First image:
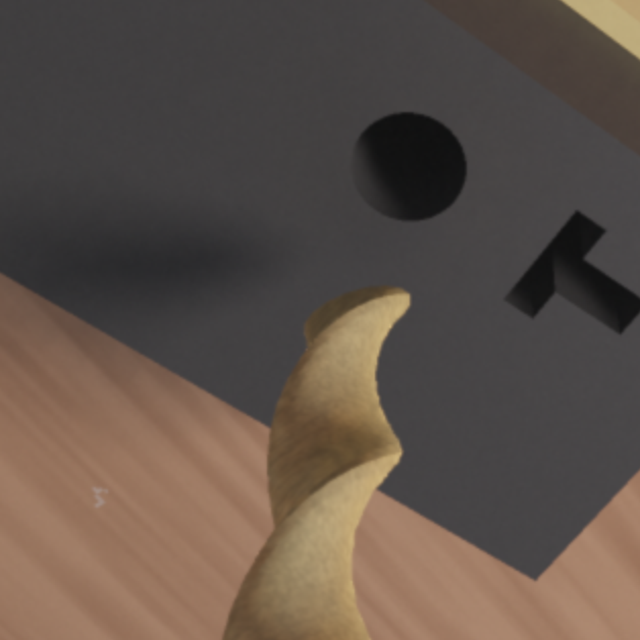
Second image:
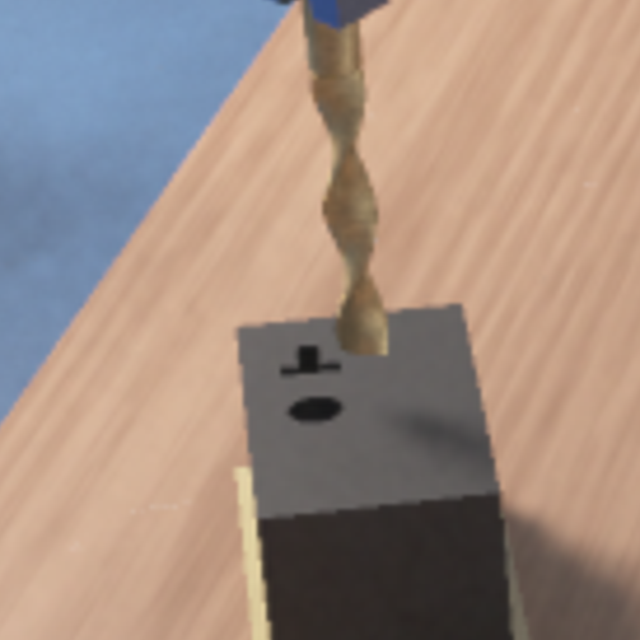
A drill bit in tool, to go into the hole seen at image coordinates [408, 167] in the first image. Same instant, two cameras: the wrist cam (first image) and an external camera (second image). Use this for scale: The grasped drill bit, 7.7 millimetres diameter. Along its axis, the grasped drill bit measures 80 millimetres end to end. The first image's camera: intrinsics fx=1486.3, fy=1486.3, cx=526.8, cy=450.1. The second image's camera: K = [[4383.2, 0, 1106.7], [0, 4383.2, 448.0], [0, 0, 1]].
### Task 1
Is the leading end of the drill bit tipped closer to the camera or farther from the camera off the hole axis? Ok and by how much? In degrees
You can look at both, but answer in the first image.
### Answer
0 degrees
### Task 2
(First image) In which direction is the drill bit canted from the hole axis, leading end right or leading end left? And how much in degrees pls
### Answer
0 degrees
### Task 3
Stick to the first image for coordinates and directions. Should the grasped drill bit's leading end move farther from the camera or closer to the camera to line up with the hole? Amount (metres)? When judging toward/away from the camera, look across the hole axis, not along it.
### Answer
Closer, 0.0075 m
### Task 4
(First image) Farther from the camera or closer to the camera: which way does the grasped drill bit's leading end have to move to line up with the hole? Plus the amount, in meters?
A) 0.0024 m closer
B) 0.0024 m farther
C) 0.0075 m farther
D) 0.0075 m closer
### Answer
D
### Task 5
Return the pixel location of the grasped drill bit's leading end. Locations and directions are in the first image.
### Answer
[356, 314]
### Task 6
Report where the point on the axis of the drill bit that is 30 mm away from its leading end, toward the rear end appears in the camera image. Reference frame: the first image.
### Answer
[311, 597]
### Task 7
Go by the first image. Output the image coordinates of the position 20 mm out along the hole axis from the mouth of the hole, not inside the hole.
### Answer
[392, 302]
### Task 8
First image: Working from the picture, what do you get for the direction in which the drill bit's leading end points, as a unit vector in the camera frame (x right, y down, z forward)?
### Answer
[-0.02, -0.55, 0.84]
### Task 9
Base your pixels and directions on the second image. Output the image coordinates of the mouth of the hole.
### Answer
[315, 409]
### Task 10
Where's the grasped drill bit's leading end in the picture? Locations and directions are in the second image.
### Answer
[363, 349]
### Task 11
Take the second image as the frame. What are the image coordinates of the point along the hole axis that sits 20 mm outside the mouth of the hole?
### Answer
[302, 286]
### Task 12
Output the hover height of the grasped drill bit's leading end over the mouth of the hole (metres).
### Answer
0.0082 m
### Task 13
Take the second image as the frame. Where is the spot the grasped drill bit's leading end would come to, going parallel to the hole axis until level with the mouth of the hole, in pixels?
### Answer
[368, 399]
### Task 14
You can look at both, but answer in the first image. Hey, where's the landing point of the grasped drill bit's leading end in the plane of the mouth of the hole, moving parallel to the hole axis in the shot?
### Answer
[365, 260]
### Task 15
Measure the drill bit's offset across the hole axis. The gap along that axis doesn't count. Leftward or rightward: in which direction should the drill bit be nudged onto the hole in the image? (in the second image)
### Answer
Leftward
